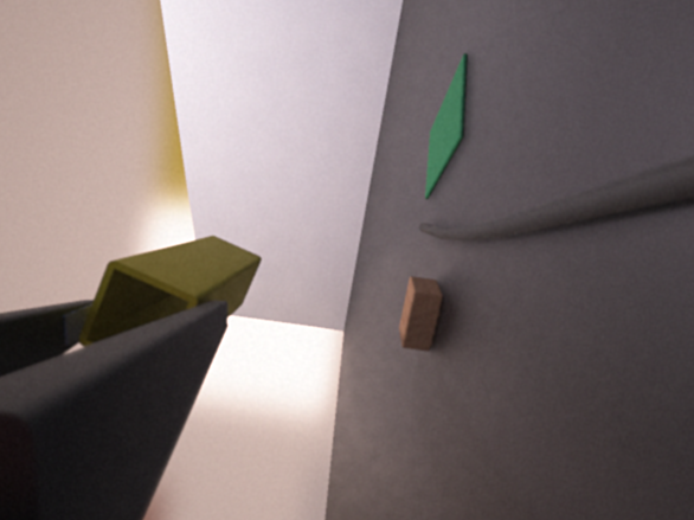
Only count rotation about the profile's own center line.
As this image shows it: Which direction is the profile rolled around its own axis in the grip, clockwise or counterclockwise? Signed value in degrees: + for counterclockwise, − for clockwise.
-24

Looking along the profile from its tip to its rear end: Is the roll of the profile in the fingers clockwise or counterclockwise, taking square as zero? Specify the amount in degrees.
counterclockwise, 24 degrees

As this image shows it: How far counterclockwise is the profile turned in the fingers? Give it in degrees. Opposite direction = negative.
-24
